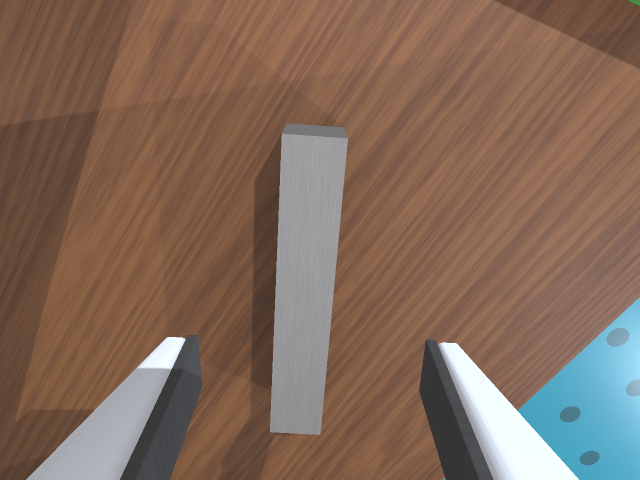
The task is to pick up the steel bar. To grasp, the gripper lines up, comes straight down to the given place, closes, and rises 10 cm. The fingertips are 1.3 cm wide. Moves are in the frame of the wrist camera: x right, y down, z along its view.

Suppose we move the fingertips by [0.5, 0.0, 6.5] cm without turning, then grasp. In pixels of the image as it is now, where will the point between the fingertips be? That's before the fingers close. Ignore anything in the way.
[328, 313]

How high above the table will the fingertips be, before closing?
2.8 cm

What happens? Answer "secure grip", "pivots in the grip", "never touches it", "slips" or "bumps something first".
never touches it
